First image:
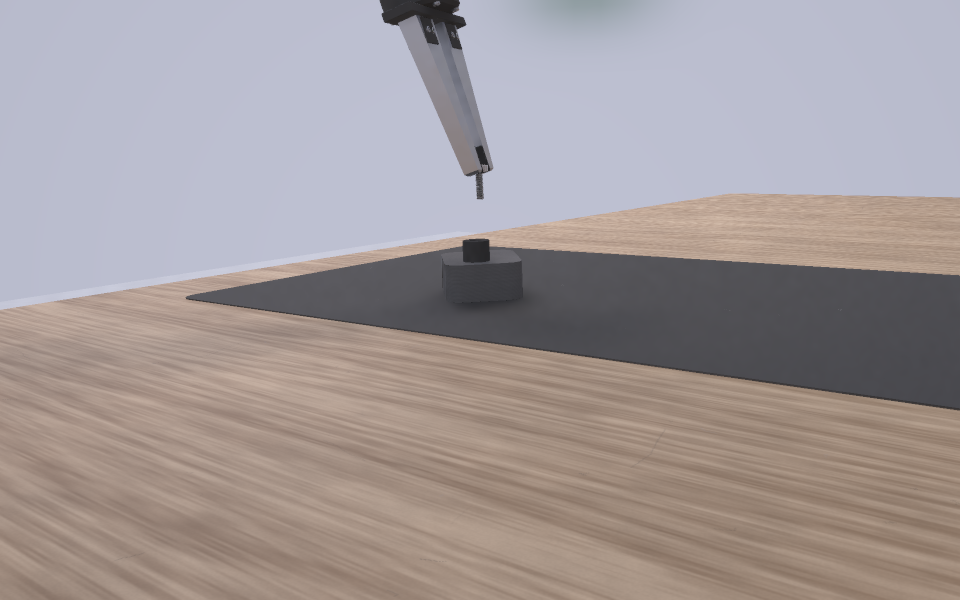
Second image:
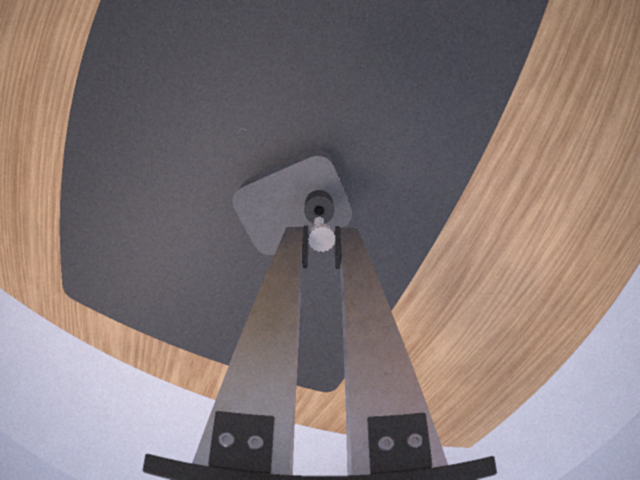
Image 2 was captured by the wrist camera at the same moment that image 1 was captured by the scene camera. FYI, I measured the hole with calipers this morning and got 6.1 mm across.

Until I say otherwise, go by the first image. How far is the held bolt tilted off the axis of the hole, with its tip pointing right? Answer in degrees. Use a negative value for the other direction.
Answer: 1
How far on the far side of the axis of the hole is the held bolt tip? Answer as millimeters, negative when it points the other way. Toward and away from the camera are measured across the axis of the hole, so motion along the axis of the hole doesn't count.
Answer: -1
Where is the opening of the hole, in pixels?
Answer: (475, 240)
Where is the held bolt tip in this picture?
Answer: (480, 199)
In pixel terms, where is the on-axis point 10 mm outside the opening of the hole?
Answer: (475, 224)
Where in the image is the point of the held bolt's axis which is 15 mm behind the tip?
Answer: (479, 175)
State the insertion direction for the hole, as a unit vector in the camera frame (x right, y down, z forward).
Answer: [0.04, 0.98, 0.17]
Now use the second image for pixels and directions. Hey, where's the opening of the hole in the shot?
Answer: (319, 210)
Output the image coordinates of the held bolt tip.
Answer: (318, 221)
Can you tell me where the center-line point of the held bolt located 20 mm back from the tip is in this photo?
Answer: (321, 238)
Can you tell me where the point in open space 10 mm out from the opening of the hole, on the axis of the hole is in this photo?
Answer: (319, 217)
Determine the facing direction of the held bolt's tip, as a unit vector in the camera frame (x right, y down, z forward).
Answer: [-0.07, -0.43, 0.90]
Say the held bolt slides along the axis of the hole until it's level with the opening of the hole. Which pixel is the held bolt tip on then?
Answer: (318, 204)
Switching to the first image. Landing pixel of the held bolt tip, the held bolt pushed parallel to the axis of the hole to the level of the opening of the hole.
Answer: (482, 240)
